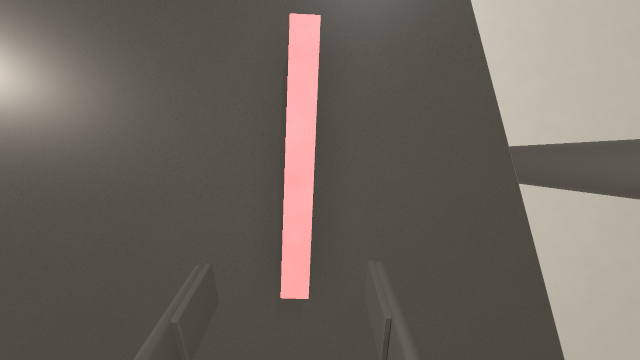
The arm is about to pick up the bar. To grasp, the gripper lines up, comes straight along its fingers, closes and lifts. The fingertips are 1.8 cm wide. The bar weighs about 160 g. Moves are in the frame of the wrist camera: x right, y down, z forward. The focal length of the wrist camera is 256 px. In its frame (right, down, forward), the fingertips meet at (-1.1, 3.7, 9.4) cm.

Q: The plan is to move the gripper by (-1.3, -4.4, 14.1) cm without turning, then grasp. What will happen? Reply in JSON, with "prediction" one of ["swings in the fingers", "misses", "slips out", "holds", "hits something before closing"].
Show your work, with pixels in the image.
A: Open fingertips: (264, 173) and (324, 172)
Their height above the table: 0.8 cm
Way in: clear.
The fingers overlap it by 2.7 cm from their tips.
Width at the pads: 2.5 cm
Once gripped, the pads press on it head-on.
Weight: about 160 g
Center of mass: (300, 162)
The pads can hold that.
Answer: {"prediction": "holds"}
